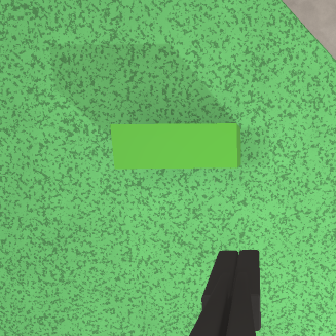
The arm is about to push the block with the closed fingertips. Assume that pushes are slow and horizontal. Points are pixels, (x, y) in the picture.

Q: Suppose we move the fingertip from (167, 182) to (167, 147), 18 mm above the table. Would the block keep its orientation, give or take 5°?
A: No.
